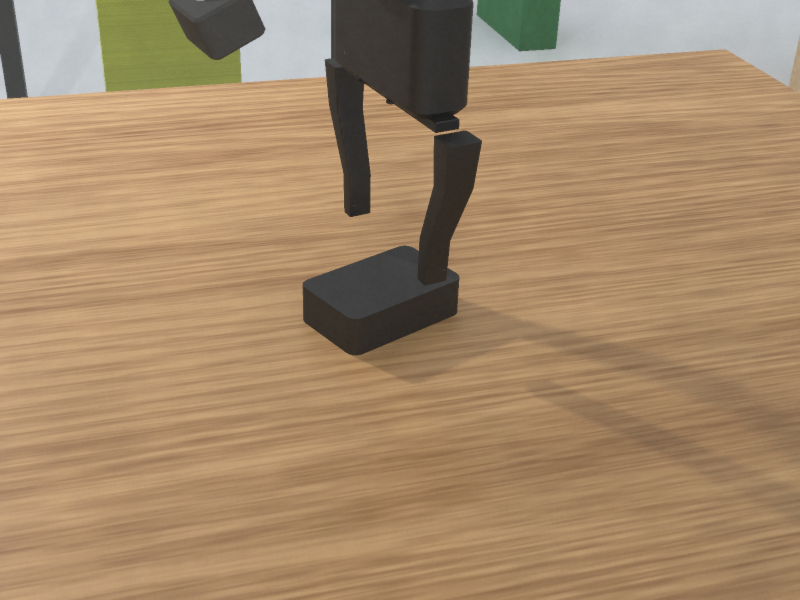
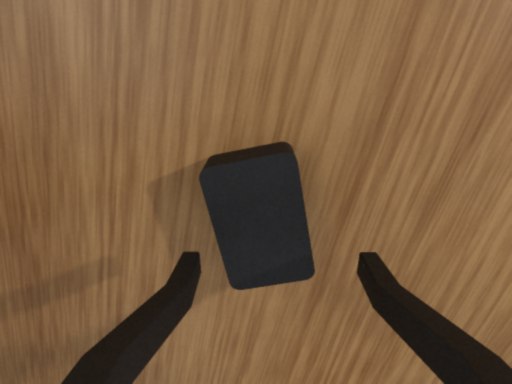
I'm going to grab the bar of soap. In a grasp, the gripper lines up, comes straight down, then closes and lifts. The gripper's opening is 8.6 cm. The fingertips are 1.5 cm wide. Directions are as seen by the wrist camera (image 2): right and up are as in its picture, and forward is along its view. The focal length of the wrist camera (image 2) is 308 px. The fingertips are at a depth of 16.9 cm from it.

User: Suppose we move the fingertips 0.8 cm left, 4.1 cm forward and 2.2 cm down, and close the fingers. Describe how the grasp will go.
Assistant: A finger catches its edge, and pushes it aside.

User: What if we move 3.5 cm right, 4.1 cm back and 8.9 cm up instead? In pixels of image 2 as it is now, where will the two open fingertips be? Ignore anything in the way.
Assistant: (266, 71) and (475, 70)

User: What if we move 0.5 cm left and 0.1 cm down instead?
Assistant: (191, 265) and (348, 265)

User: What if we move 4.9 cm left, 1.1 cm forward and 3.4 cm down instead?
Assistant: (119, 316) and (267, 317)

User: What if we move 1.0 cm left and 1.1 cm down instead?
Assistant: (182, 282) and (339, 283)

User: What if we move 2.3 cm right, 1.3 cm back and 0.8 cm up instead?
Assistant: (240, 253) and (411, 253)

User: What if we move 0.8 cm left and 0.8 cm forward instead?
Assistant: (188, 259) and (338, 259)

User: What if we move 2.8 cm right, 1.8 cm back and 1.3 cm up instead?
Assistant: (252, 244) and (428, 245)

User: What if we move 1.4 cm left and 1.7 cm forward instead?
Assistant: (182, 256) and (324, 256)
